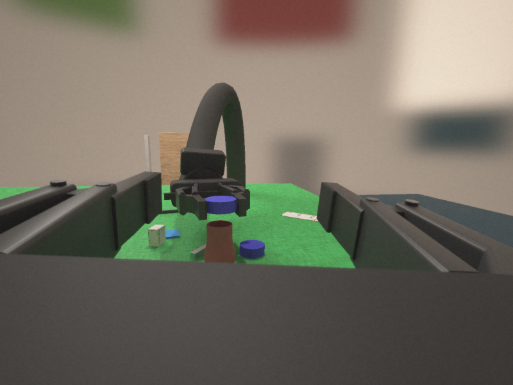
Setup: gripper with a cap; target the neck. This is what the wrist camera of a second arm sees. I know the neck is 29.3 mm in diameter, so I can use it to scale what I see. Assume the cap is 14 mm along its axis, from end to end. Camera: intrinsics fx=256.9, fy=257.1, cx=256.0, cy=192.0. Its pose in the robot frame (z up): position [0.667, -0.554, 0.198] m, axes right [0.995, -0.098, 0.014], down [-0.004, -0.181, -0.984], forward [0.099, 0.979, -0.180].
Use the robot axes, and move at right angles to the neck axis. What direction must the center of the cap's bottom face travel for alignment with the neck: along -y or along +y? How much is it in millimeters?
Hard to tell from this view: somewhere between 7.0 mm -y and 9.0 mm +y. A closer look or another angle would help.
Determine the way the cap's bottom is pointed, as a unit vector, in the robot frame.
[0.00, 0.00, -1.00]
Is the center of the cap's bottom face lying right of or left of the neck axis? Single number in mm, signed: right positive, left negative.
1.5
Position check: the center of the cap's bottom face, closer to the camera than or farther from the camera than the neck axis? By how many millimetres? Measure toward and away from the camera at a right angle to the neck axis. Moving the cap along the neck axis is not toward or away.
Hard to tell from this view: somewhere between 0.0 mm and 17.0 mm farther. I'd look again from closer, or from another side.
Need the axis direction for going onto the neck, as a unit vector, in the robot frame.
[0.00, 0.00, -1.00]
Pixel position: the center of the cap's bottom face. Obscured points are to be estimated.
(220, 210)
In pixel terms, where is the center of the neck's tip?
(219, 223)
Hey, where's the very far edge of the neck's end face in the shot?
(219, 220)
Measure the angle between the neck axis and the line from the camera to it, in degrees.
72.8°
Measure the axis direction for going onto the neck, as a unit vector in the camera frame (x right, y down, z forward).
[-0.01, 0.98, 0.18]
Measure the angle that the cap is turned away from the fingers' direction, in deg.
90.0°
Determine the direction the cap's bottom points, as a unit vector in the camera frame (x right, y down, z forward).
[-0.01, 0.98, 0.18]
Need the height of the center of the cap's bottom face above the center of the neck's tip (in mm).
14.8 mm
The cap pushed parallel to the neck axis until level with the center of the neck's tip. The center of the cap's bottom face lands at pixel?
(220, 222)
